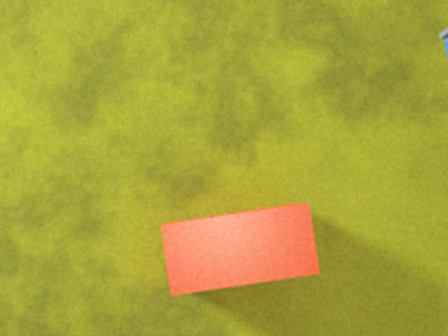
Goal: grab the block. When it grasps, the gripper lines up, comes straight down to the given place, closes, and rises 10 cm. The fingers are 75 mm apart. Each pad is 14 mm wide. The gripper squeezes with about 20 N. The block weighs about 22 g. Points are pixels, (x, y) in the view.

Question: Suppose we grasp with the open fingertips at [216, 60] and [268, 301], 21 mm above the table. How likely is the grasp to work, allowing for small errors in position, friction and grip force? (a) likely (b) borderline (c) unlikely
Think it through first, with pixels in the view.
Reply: Way in: clear.
The fingers overlap it by 6 mm from their tips.
Width at the pads: 21 mm
Once gripped, the pads press on it head-on.
Weight: about 22 g
Center of mass: [238, 246], 5 mm horizontally from the middle of where it's gripped
The pads can hold that.
Answer: a
